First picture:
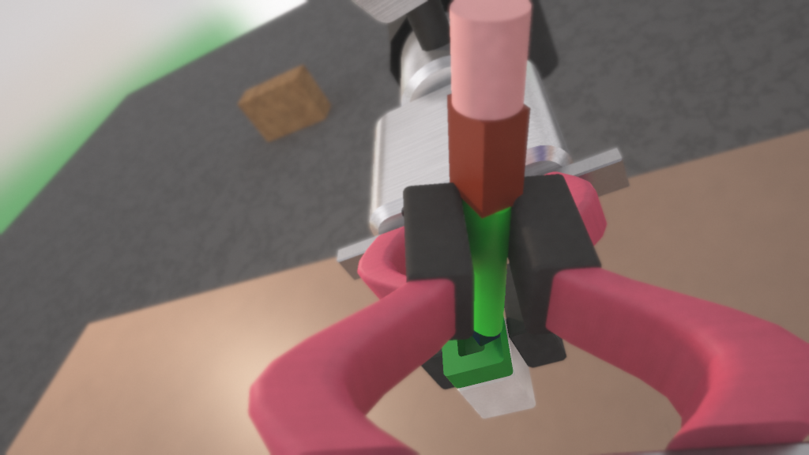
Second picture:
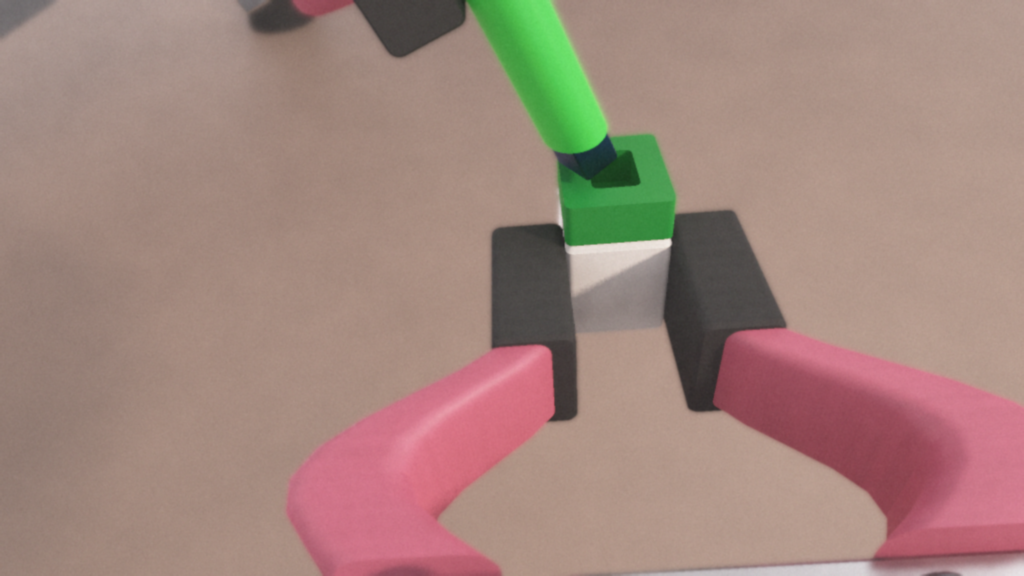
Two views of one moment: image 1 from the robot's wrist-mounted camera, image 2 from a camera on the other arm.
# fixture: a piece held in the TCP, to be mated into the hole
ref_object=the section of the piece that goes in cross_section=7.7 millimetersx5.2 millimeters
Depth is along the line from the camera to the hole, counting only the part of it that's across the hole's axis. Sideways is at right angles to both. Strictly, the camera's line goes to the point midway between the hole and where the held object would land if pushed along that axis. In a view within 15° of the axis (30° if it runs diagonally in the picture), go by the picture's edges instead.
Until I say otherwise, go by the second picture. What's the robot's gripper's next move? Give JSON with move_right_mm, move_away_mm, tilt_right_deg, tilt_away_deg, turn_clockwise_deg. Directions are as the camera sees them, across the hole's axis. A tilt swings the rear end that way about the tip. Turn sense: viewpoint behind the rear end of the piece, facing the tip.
{"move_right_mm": 3.2, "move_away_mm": 0.3, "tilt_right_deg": 22, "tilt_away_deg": 5, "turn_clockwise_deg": 27}

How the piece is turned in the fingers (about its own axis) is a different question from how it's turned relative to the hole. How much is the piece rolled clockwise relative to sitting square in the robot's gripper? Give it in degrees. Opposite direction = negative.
-25
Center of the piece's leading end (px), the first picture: [480, 330]
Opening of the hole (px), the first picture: [470, 336]
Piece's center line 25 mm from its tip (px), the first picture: [483, 250]
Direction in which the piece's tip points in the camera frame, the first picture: [0.08, 0.74, 0.66]
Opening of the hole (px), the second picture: [612, 168]
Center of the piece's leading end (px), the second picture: [587, 159]
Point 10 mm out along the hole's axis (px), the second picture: [614, 98]
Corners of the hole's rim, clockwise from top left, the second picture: [585, 152], [631, 149], [641, 185], [592, 189]
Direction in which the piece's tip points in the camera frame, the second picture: [0.45, 0.63, 0.64]
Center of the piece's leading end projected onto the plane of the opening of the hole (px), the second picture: [587, 169]
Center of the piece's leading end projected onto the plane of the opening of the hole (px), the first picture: [483, 333]

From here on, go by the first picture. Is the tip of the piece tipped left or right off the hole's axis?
Left
